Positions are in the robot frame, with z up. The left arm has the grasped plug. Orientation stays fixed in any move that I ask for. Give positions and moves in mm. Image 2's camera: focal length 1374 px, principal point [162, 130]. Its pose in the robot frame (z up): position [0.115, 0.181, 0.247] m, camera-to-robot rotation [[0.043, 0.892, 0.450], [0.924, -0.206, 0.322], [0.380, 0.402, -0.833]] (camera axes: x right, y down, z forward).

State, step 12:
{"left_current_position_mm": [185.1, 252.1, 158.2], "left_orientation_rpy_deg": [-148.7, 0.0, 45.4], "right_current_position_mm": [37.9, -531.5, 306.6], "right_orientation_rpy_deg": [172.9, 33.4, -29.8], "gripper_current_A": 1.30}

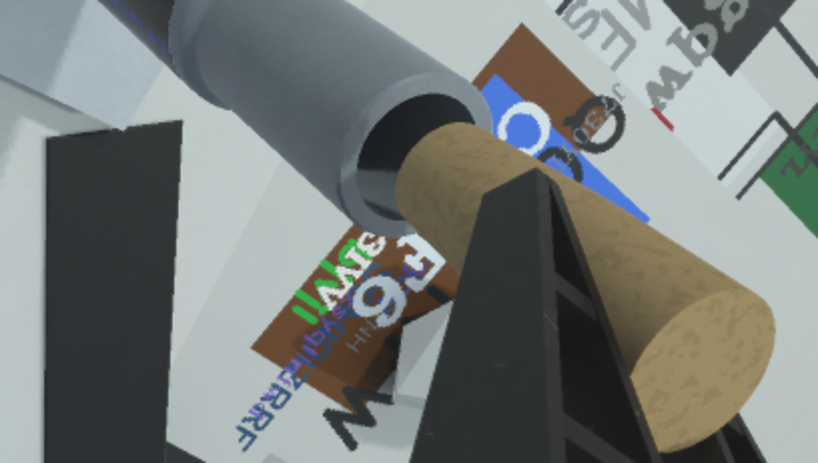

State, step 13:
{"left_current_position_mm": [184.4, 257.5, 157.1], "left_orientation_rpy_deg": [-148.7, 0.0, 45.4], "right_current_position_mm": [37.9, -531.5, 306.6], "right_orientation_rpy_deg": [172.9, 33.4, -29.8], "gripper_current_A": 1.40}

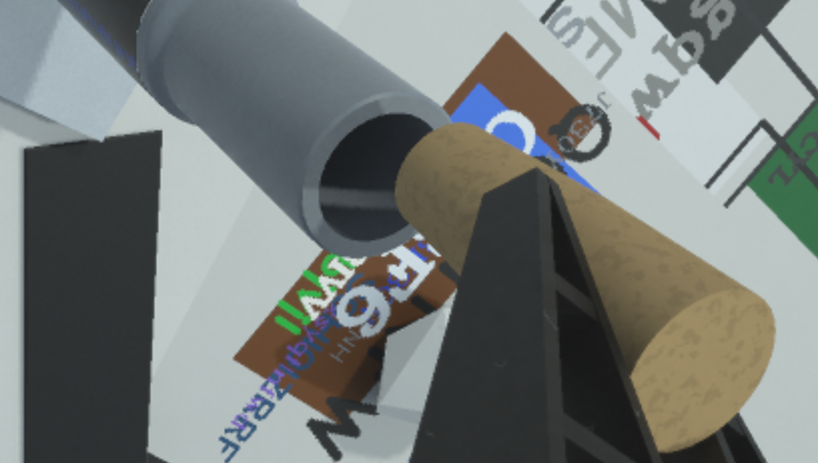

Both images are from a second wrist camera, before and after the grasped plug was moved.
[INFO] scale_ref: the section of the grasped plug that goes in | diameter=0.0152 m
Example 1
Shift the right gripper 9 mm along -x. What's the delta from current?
[-9.0, 0.0, 0.0]

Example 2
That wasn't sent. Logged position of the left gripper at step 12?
[185.1, 252.1, 158.2]

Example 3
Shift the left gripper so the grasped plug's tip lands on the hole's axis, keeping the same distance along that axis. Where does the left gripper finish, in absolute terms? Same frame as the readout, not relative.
[187.7, 254.4, 157.1]
